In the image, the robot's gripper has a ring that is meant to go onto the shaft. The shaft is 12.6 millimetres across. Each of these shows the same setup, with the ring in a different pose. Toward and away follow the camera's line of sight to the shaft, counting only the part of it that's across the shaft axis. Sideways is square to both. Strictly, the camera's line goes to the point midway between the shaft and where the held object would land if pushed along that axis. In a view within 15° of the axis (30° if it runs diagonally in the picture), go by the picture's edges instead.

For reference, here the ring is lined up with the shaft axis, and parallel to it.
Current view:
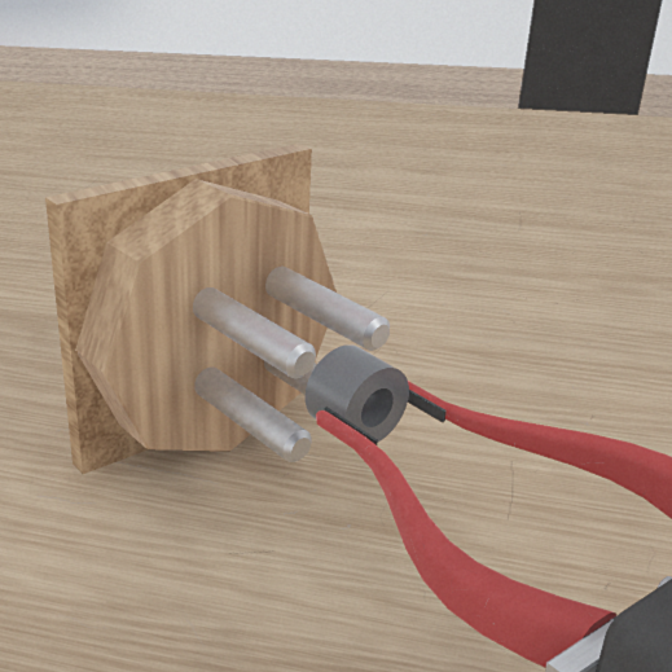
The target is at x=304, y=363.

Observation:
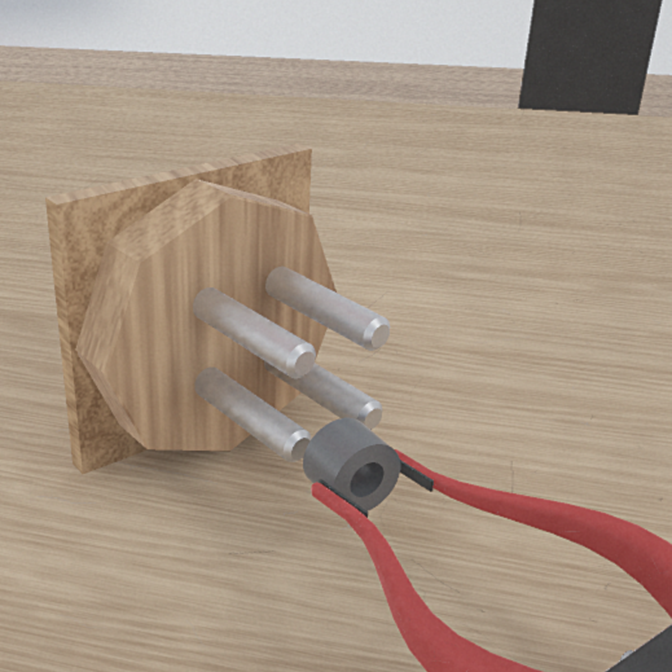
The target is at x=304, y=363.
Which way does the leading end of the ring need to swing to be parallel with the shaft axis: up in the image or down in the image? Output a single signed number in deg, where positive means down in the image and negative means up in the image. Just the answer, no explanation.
5

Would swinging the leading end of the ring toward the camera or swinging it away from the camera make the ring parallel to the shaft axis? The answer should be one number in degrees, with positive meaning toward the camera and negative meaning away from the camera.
6

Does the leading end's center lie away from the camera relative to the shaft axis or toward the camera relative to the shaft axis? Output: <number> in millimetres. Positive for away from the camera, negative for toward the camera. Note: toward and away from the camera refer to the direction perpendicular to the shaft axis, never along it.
25.8
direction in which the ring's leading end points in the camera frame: [-0.44, -0.43, 0.79]
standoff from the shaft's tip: 10.8 mm

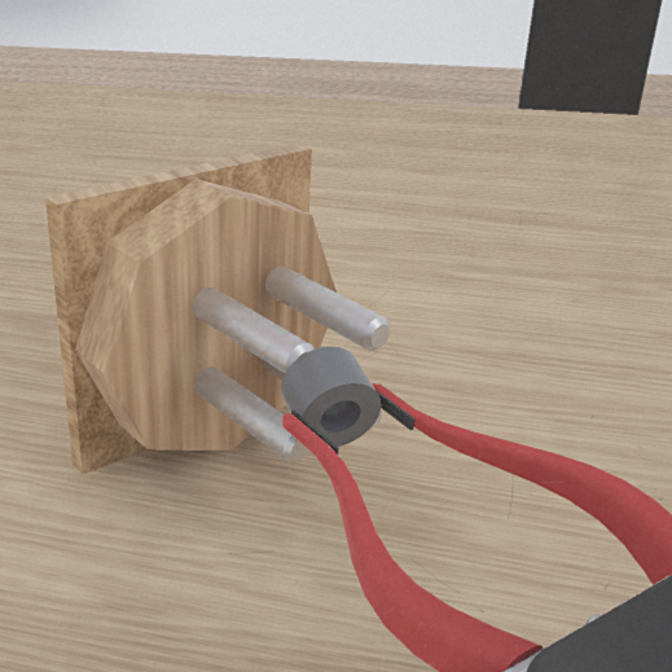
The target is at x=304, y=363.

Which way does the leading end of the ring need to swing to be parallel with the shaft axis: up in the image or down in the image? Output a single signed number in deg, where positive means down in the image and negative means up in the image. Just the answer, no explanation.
21

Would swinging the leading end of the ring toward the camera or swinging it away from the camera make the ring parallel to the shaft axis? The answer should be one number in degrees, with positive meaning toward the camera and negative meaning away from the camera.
7

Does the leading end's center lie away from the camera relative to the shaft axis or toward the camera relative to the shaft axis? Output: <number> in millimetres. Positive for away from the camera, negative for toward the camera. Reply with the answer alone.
-0.7
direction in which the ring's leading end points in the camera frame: [-0.26, -0.63, 0.73]
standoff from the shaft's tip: 9.4 mm

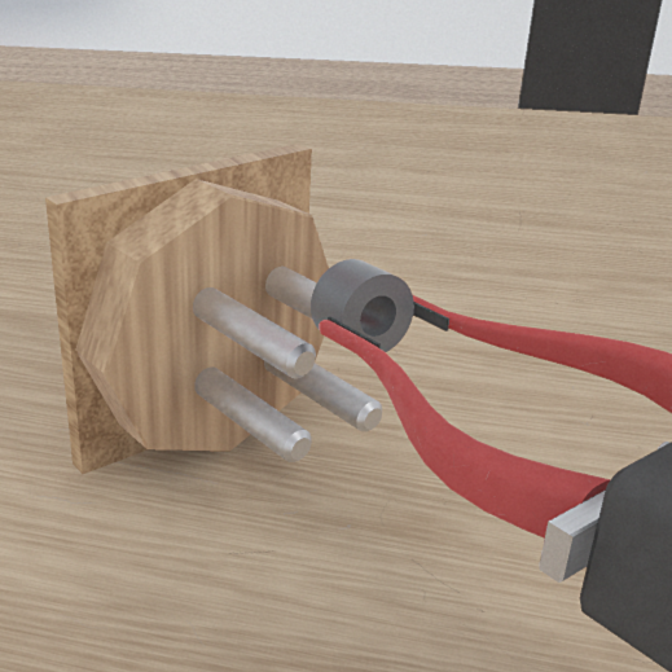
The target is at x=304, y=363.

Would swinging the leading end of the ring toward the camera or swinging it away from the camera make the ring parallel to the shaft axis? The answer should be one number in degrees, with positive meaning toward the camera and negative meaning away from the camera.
11
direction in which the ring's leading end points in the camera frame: [-0.42, -0.36, 0.83]
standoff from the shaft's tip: 2.8 mm

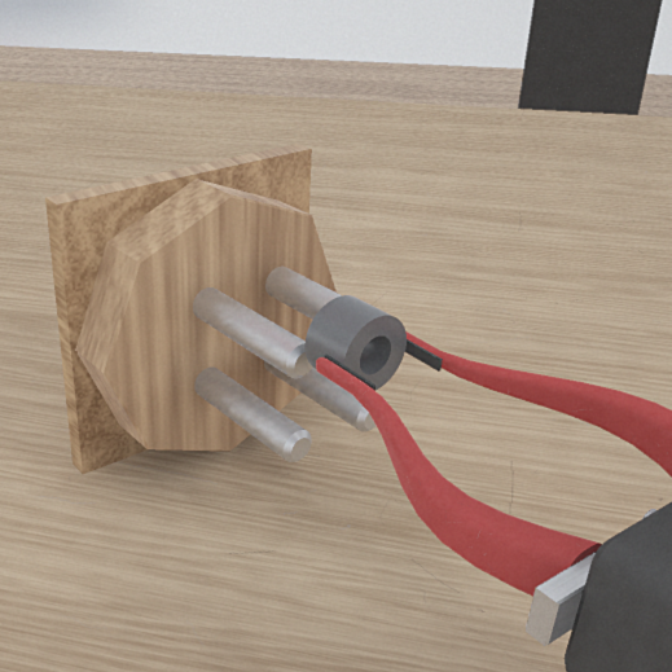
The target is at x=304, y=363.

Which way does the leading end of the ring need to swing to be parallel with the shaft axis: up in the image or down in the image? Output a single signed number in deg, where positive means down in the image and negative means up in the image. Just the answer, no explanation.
0

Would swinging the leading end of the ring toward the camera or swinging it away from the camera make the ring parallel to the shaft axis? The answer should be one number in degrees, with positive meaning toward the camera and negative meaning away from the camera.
0

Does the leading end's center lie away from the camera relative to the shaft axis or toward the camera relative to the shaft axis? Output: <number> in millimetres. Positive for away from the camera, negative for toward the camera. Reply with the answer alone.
0.6
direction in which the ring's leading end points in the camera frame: [-0.56, -0.40, 0.72]
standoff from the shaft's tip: 4.5 mm

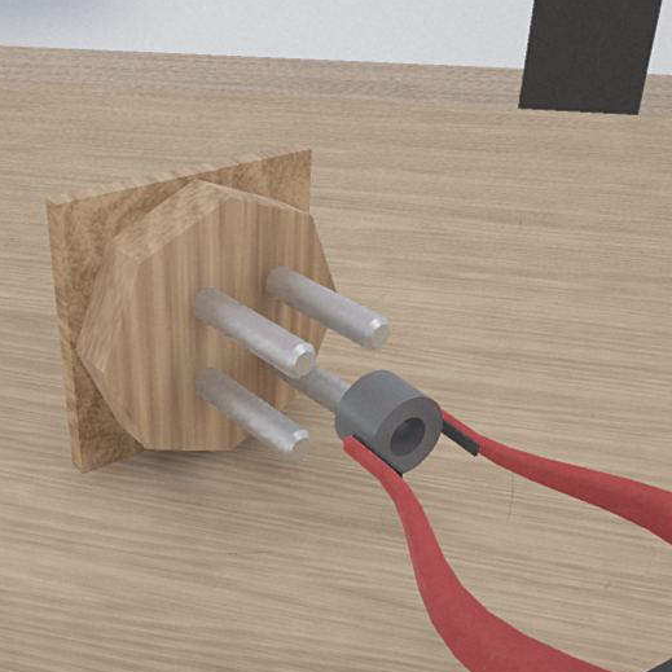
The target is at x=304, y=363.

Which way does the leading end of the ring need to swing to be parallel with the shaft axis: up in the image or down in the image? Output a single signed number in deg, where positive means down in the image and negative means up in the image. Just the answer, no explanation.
4

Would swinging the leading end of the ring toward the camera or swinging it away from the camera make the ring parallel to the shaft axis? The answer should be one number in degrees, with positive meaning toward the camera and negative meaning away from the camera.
4

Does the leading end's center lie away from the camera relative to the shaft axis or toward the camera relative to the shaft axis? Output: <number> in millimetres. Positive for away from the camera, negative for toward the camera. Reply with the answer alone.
3.2
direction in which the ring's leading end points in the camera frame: [-0.48, -0.44, 0.76]
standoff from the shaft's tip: 29.4 mm

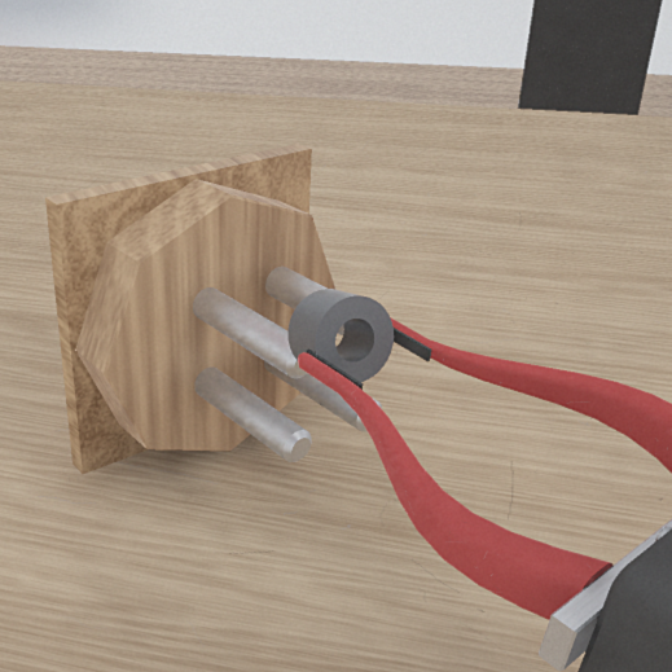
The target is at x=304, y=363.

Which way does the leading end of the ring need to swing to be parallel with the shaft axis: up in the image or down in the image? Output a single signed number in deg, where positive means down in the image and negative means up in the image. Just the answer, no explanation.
-5

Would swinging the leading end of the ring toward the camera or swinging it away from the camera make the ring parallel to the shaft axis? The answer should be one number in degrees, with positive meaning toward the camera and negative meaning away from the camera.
19

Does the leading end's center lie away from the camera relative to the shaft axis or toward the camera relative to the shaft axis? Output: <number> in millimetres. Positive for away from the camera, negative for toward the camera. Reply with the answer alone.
-9.4
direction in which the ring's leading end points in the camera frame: [-0.36, -0.20, 0.91]
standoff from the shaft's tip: 9.0 mm

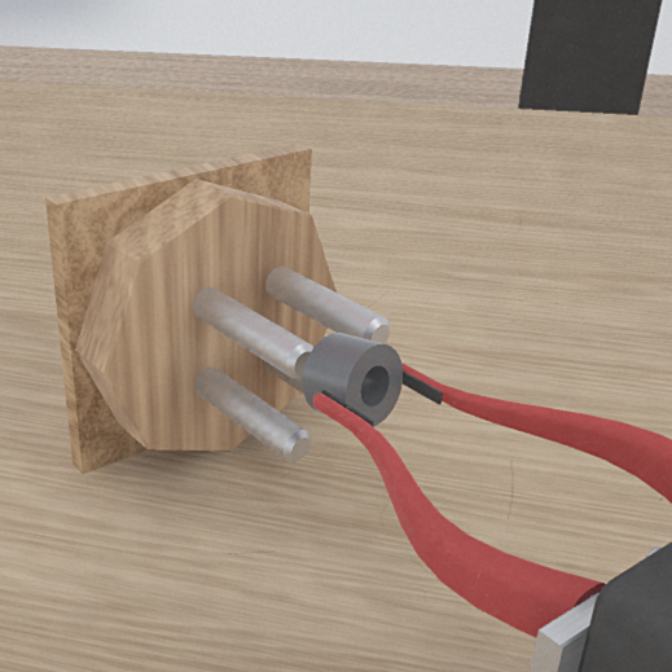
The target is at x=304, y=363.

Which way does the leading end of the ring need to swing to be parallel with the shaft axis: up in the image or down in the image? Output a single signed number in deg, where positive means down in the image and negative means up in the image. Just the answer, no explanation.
-11

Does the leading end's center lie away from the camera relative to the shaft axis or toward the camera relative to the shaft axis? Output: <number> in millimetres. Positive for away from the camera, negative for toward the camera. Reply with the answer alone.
1.3
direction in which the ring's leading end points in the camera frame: [-0.63, -0.23, 0.74]
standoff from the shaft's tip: 10.6 mm
